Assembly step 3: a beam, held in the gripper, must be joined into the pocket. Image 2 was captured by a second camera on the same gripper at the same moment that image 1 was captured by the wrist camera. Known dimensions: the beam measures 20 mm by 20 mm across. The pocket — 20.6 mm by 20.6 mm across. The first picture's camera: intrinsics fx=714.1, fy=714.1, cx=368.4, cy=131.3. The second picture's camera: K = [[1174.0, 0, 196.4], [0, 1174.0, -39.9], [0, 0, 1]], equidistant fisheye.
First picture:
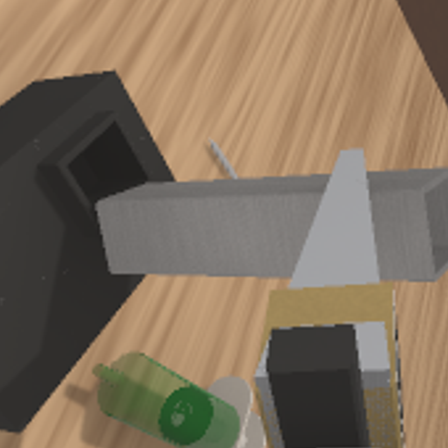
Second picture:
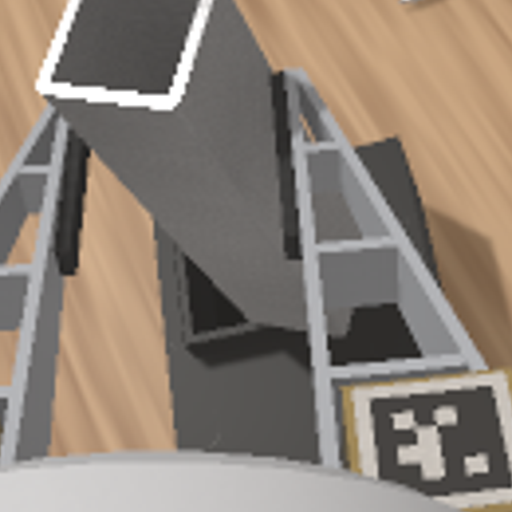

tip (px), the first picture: (131, 227)
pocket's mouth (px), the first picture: (110, 173)
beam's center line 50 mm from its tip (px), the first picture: (282, 224)
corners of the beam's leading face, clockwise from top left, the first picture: (95, 201), (150, 182), (163, 249), (110, 275)
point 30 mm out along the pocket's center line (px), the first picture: (197, 168)
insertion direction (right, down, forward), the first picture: [-0.89, 0.06, 0.45]
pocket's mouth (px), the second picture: (236, 276)
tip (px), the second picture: (308, 280)
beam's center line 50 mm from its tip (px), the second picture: (228, 171)
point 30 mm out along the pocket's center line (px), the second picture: (189, 215)
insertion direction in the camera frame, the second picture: [0.30, 0.58, 0.76]
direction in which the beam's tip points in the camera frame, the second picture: [0.32, 0.56, 0.76]
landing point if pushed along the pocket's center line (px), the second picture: (311, 286)
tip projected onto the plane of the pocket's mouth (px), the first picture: (122, 227)
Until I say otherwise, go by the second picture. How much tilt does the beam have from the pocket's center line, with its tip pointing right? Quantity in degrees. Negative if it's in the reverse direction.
1
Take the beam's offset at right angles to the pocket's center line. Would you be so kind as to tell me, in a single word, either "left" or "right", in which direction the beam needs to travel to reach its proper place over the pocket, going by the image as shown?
left
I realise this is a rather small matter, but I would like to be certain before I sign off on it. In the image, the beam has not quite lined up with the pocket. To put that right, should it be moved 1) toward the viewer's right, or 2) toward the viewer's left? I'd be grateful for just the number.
2
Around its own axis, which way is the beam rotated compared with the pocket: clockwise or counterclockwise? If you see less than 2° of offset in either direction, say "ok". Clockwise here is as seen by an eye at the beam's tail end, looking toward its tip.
clockwise
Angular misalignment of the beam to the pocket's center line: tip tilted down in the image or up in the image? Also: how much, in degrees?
up, 1°
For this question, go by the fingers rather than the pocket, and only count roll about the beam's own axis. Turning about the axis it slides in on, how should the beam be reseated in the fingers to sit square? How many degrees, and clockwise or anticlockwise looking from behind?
20 degrees anticlockwise
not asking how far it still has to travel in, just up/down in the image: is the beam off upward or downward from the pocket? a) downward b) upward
a
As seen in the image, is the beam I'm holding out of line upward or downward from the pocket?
downward
